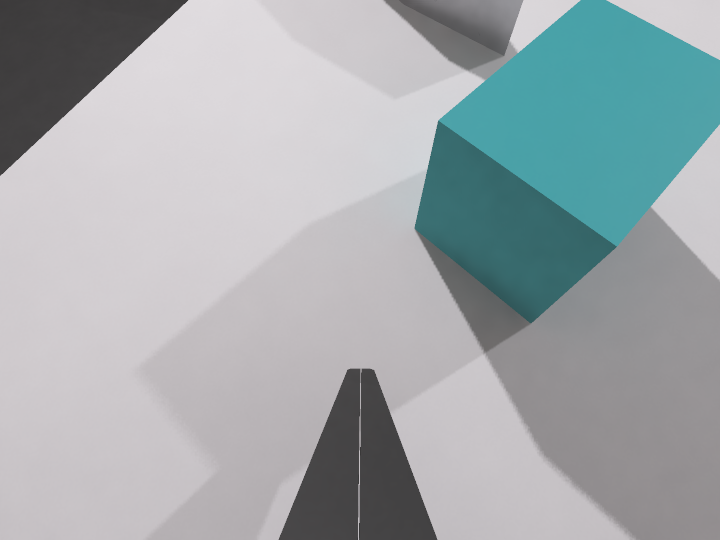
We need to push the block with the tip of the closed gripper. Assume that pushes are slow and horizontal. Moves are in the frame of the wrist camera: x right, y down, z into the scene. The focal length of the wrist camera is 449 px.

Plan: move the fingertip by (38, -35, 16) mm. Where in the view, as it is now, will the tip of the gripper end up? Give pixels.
(502, 231)

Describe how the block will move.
It slides along with almost no turn.

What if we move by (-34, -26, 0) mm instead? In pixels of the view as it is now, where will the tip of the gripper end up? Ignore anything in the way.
(214, 264)
